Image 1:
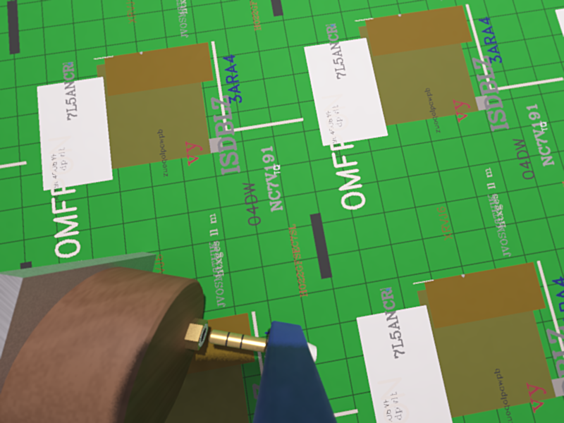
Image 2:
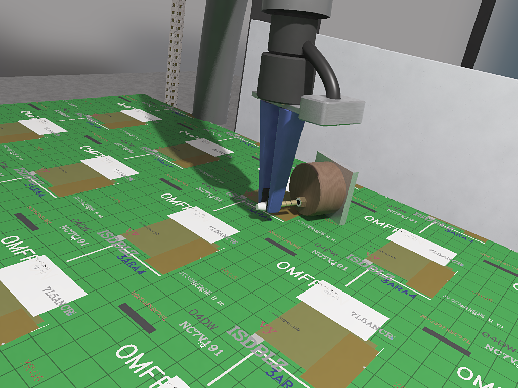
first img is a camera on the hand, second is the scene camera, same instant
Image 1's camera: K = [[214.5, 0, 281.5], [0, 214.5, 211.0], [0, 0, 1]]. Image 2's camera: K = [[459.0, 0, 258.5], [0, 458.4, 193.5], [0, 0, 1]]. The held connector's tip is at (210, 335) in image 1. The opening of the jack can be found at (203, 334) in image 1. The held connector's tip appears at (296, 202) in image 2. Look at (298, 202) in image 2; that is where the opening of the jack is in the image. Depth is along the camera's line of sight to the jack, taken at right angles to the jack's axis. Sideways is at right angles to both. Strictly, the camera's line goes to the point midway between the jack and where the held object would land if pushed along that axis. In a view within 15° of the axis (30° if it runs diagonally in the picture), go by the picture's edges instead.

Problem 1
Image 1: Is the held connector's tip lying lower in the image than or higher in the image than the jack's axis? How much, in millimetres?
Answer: 0 mm
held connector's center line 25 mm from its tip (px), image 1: (257, 344)
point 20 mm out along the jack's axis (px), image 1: (241, 341)
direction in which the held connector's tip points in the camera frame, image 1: [-0.99, -0.16, 0.01]
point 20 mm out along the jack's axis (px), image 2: (285, 203)
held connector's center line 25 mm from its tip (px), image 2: (279, 204)
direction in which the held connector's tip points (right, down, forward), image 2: [0.85, -0.08, 0.51]
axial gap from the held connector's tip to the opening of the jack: 3 mm
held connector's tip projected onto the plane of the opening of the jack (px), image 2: (298, 202)
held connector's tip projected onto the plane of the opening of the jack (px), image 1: (203, 334)

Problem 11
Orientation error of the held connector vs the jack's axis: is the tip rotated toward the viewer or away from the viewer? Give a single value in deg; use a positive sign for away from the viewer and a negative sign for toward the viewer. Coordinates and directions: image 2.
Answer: 0
